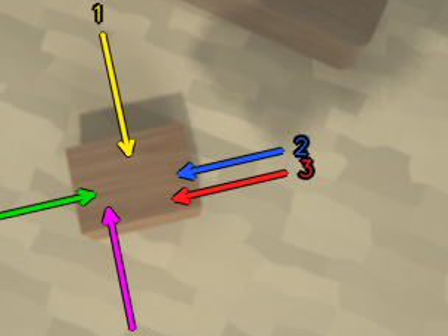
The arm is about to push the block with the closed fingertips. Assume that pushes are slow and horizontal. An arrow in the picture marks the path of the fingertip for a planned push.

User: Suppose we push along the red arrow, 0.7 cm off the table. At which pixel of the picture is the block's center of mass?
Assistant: (136, 184)

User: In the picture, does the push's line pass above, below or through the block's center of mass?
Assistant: Below it

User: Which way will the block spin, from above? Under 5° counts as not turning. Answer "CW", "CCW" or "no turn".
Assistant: CW
